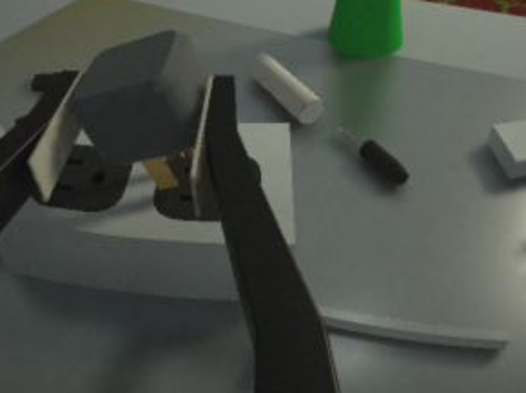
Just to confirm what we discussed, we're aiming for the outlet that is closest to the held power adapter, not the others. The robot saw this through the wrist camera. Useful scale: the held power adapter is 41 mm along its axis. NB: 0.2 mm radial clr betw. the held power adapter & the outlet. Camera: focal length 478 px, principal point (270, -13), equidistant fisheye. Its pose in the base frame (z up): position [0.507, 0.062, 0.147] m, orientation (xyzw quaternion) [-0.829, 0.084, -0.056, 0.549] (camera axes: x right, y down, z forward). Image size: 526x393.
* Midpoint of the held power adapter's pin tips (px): (187, 169)
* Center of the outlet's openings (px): (208, 184)
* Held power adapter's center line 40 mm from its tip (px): (127, 66)
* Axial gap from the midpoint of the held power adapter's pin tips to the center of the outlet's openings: 6.6 mm
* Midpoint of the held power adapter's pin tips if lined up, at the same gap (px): (206, 170)
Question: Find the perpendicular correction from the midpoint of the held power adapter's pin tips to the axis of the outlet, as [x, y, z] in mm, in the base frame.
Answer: [5.8, -1.2, 0.0]
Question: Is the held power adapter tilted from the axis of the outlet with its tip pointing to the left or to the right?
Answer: Right
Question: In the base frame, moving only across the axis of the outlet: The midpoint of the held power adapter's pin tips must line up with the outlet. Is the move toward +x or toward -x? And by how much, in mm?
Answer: +x, 5.8 mm
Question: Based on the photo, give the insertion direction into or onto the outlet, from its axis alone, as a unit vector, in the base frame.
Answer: [0.00, 0.00, -1.00]
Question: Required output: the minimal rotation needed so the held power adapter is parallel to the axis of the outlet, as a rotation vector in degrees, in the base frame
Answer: [4, 19, 0]
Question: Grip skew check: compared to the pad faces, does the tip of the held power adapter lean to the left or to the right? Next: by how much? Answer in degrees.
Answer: Right, 19°
